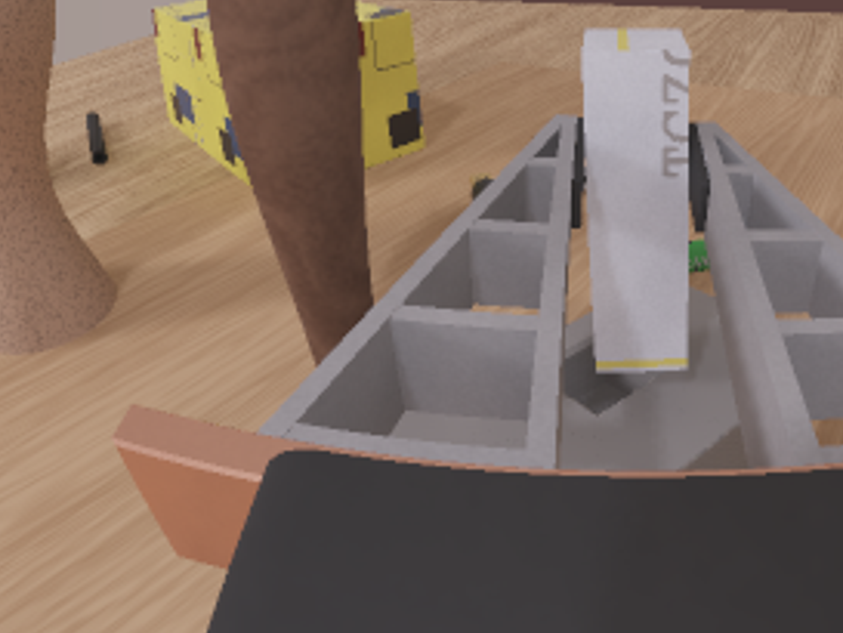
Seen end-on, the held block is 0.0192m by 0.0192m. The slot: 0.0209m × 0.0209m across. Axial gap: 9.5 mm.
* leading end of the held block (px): (639, 346)
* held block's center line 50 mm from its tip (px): (635, 136)
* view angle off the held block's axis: 55 deg
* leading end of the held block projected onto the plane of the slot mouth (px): (641, 378)
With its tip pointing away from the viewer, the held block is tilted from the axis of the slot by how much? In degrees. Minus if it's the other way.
-1
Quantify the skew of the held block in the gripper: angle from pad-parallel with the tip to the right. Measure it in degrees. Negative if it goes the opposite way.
4
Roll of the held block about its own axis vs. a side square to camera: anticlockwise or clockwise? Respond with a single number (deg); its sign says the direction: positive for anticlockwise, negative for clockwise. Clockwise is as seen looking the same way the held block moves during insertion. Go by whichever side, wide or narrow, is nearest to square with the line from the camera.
2
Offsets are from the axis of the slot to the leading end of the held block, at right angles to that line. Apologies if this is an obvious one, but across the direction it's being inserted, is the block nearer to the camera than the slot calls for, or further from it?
nearer
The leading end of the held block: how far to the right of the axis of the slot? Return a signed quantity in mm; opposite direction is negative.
9.5
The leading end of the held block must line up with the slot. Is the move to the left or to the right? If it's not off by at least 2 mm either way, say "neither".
left
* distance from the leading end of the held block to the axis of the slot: 10.4 mm
